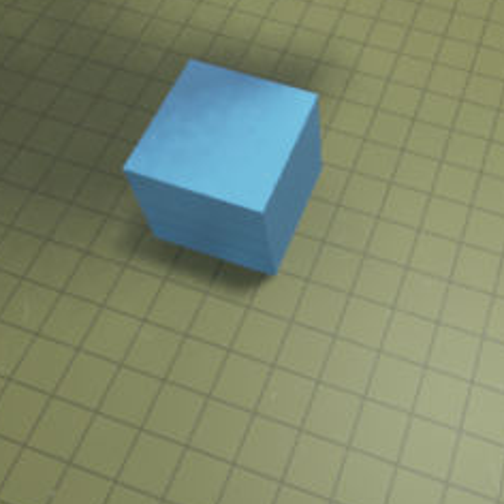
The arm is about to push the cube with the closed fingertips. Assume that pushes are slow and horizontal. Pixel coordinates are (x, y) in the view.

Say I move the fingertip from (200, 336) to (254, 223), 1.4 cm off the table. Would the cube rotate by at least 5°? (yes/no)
yes
